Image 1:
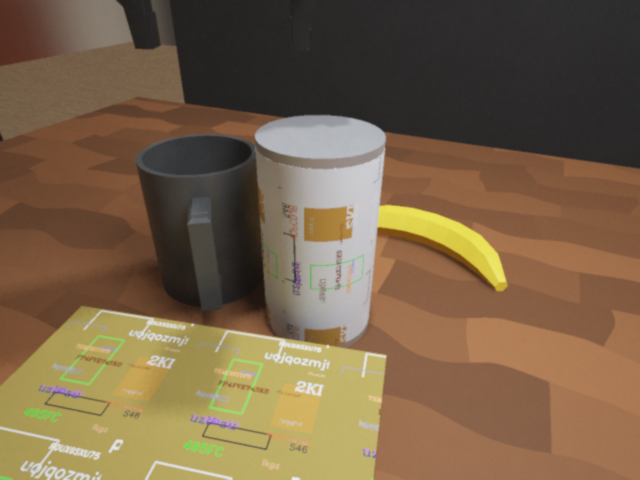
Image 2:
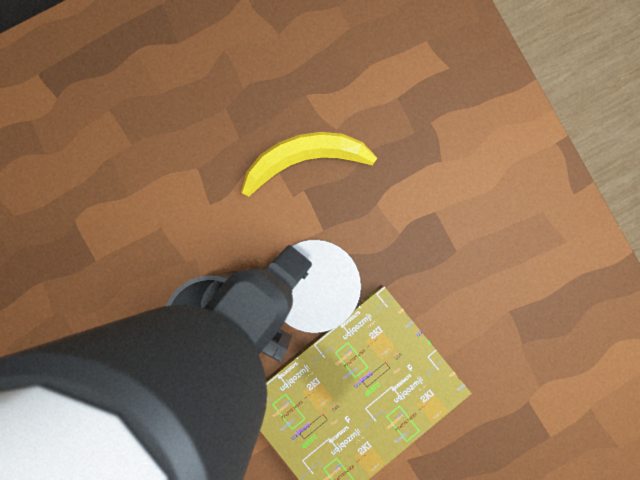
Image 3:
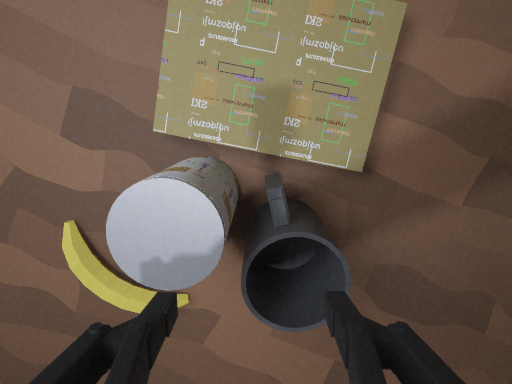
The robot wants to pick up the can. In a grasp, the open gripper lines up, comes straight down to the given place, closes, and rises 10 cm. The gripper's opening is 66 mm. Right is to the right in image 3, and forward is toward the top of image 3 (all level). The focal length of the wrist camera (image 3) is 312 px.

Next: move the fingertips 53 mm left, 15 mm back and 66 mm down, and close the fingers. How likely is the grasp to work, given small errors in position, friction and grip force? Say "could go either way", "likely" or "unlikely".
unlikely
